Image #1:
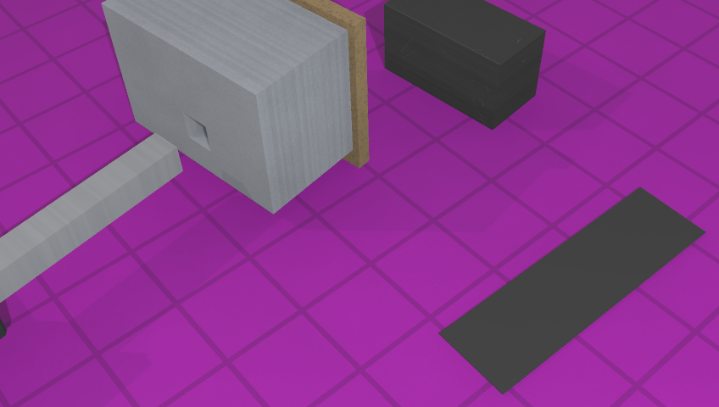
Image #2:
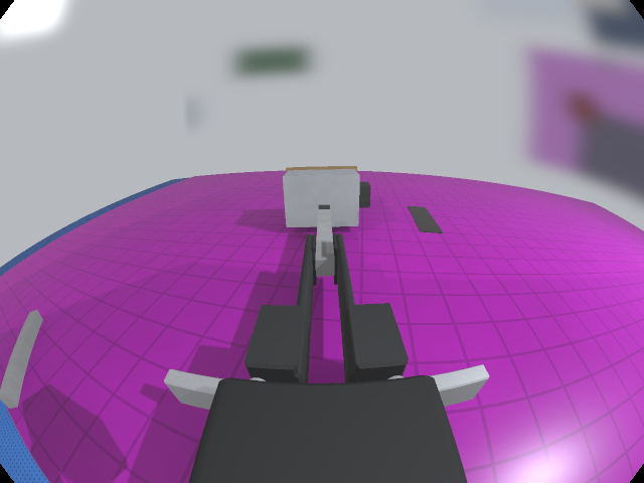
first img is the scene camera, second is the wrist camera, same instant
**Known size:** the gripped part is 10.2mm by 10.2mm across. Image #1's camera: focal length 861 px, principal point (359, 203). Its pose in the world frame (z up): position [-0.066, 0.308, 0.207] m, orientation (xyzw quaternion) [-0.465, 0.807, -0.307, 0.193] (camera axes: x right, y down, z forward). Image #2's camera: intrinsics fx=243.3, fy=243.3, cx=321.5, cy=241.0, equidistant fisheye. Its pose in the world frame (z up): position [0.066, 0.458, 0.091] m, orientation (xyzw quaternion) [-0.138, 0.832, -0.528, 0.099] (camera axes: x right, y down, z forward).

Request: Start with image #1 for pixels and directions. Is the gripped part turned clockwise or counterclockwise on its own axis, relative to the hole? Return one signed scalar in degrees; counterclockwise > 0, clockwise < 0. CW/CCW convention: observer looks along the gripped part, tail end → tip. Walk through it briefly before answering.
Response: Across its tip, its midline runs from (158, 144) to (180, 159)
Matched to the hole, that would run from (158, 144) to (180, 159)
So it's rolled about 0°
=> 0
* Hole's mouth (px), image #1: (196, 131)
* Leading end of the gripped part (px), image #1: (169, 151)
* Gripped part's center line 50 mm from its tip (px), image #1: (32, 247)
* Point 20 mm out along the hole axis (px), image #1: (147, 166)
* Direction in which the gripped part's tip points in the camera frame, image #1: [0.66, -0.57, 0.50]
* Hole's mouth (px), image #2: (324, 210)
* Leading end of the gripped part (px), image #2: (324, 214)
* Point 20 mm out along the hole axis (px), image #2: (324, 217)
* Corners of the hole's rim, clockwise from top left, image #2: (318, 204), (330, 204), (330, 215), (318, 216)
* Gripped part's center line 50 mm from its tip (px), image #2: (324, 238)
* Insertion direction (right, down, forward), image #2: [0.00, -0.42, 0.91]
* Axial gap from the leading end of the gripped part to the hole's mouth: 11.4 mm
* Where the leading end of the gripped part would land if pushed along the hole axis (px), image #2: (324, 210)
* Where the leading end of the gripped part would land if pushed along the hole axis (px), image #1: (196, 132)

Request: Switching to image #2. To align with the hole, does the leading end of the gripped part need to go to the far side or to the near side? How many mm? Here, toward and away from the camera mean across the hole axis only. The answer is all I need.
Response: Near side, 0.3 mm
